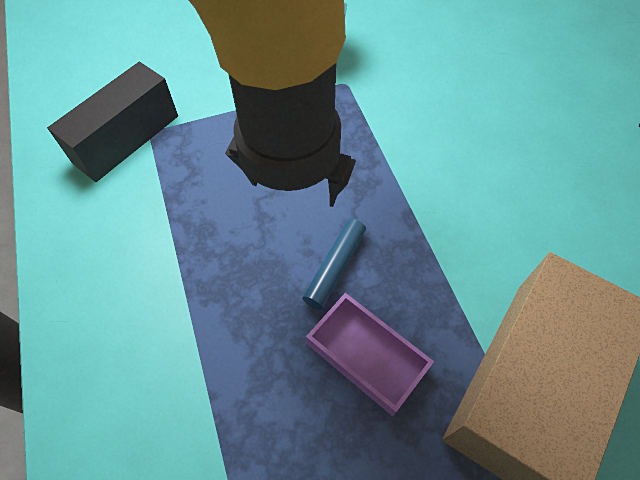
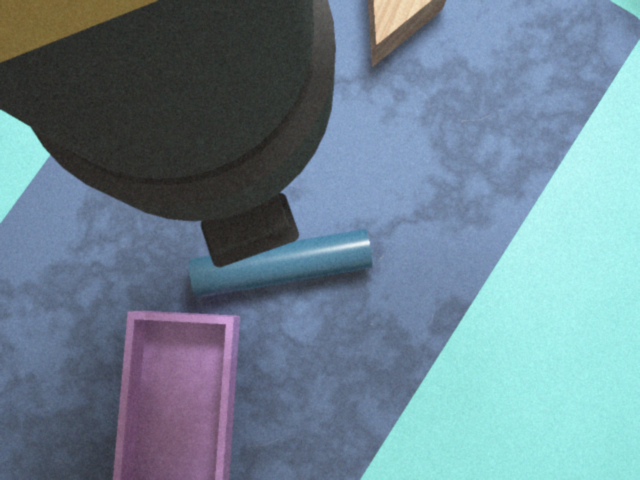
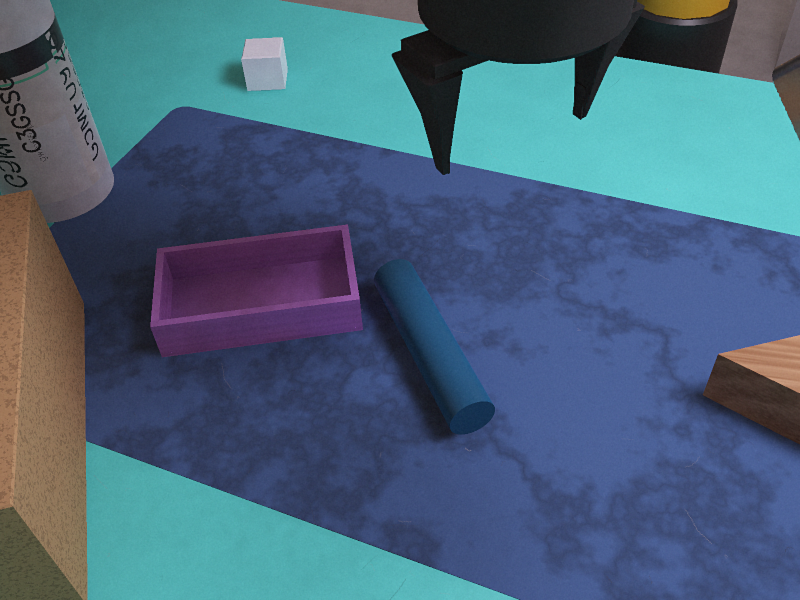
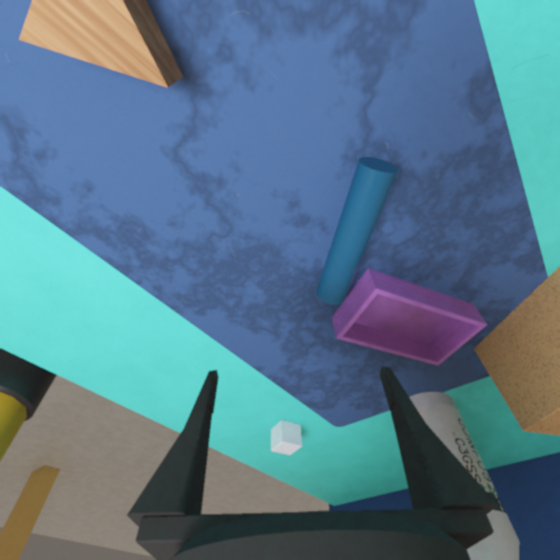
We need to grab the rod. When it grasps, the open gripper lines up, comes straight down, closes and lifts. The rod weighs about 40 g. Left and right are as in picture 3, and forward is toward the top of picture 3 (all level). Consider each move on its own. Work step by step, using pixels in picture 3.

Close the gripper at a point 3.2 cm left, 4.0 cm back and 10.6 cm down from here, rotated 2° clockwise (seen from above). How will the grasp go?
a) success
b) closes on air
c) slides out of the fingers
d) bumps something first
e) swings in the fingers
Open fingertips: [381, 399] and [501, 342]
Their height above the table: 1.2 cm
Way in: clear.
The fingers overlap it by 1.1 cm from their tips.
Width at the pads: 2.3 cm
Once gripped, the pads press on it about 10° from head-on.
Weight: about 40 g
Center of mass: [430, 341], 2.0 cm horizontally from the middle of where it's gripped
The pads can hold that.
Answer: a

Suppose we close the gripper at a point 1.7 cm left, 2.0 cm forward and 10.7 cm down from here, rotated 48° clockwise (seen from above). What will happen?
Open fingertips: [406, 274] and [530, 297]
Their height above the table: 1.1 cm
Way in: a finger hits the rod at [399, 261].
Answer: A finger hits the rod on the way in.

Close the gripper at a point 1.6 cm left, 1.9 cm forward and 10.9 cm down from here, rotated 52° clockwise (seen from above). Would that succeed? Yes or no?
Open fingertips: [408, 274] and [529, 304]
Their height above the table: 0.9 cm
Way in: a finger hits the rod at [401, 259].
Answer: No

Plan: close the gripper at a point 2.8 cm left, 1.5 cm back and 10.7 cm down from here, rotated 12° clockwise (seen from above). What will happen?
Open fingertips: [385, 351] and [510, 316]
Their height above the table: 1.1 cm
Way in: clear.
The fingers overlap it by 1.2 cm from their tips.
Width at the pads: 2.3 cm
Once gripped, the pads press on it head-on.
Weight: about 40 g
Center of mass: [430, 341], 0.2 cm horizontally from the middle of where it's gripped
The pads can hold that.
Answer: It's held firmly, and lifts cleanly.

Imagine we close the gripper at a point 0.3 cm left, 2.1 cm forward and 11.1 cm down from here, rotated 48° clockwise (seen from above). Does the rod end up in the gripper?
Open fingertips: [430, 277] and [554, 300]
Their height above the table: 0.7 cm
Way in: clear.
Between the pads: nothing. They close 1.0 cm to the side of it.
Answer: No
